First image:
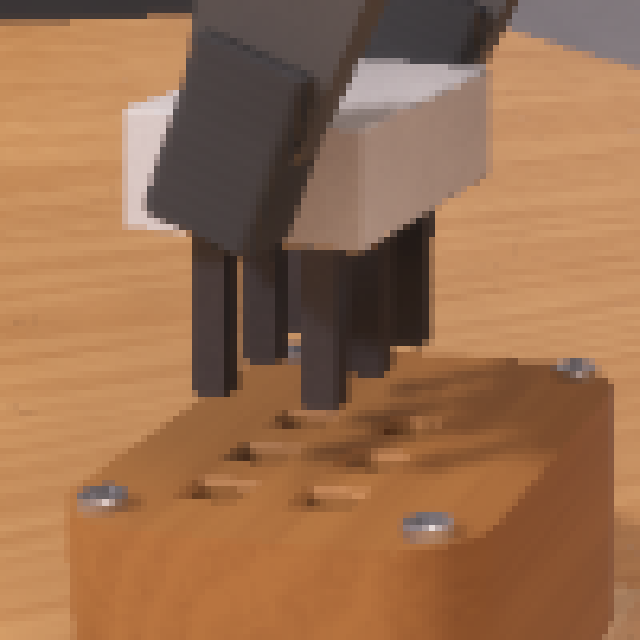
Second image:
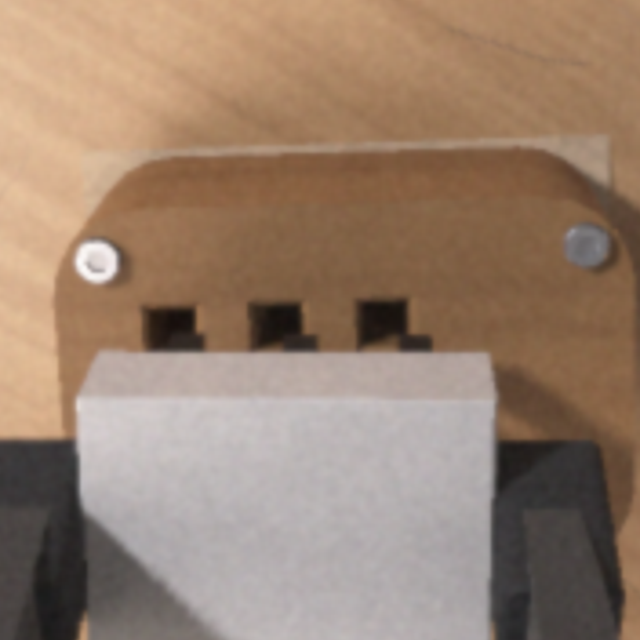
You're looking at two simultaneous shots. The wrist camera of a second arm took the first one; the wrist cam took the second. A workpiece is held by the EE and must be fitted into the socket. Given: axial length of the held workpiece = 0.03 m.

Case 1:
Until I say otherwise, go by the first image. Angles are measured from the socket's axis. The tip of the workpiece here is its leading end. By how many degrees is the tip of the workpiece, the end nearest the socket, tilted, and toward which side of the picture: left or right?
1.8° to the left

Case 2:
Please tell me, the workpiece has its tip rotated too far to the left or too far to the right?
Too far to the left.

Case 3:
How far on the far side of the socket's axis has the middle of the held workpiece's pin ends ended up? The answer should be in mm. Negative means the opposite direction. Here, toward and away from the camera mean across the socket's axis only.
2.8

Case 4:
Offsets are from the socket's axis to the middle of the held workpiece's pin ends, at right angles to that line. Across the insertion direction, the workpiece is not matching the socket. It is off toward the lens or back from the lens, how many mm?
Back from the lens, 2.8 mm.

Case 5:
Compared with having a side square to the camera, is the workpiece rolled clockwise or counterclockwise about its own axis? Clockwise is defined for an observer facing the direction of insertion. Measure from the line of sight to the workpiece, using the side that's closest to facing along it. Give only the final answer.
clockwise

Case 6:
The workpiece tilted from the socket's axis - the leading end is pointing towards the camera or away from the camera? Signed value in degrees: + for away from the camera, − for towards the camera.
0.7

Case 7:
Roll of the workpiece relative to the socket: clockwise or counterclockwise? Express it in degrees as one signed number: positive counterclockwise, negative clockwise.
-2.0
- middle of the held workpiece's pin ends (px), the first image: [317, 365]
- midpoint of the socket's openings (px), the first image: [316, 456]
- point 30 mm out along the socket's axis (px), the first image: [307, 178]
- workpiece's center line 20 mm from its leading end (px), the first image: [317, 181]
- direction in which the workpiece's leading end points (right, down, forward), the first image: [-0.02, 0.98, 0.22]
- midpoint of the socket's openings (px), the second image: [281, 380]
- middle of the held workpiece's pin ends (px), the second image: [302, 402]
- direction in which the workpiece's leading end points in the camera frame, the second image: [0.00, -0.24, 0.97]
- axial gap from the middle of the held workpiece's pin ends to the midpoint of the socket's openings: 9.1 mm
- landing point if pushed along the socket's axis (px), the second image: [305, 374]
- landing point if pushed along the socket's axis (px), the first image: [320, 448]

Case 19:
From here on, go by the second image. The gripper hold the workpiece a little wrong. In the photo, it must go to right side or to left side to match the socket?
Left side

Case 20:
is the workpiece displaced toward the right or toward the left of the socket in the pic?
toward the right

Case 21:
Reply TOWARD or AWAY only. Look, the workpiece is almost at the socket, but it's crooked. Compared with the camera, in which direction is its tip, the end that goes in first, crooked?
TOWARD
